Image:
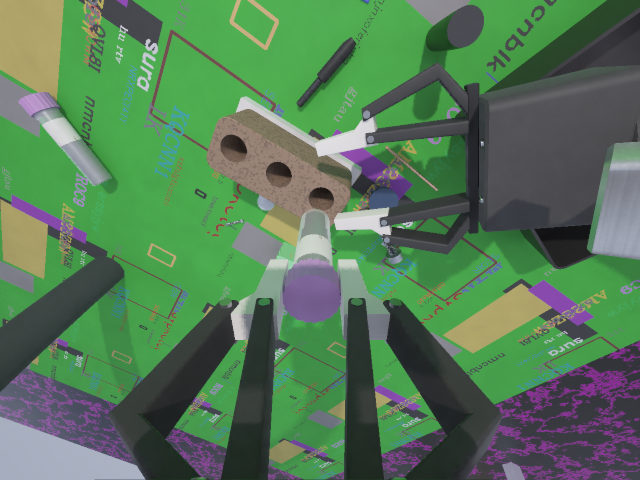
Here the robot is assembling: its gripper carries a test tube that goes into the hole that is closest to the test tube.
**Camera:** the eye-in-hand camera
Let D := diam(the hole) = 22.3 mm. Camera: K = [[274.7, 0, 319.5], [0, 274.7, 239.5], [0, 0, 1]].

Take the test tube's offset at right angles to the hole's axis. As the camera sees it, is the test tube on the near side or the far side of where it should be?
the far side
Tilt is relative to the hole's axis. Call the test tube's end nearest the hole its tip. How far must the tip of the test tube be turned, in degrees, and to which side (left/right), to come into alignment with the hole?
5 degrees, right
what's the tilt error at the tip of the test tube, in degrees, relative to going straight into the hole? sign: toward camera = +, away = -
-8°
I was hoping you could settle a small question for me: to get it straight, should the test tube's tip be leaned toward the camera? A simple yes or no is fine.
Yes
